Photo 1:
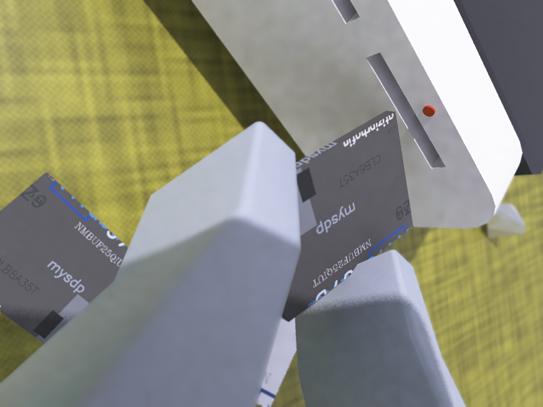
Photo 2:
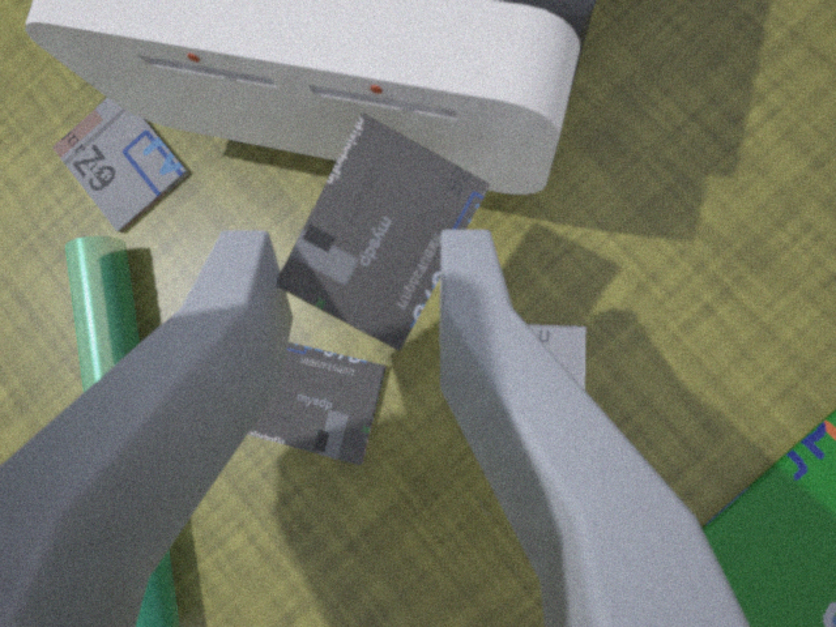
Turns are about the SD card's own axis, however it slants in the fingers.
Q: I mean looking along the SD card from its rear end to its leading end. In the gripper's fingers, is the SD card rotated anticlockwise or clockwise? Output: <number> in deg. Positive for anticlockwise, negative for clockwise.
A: -2
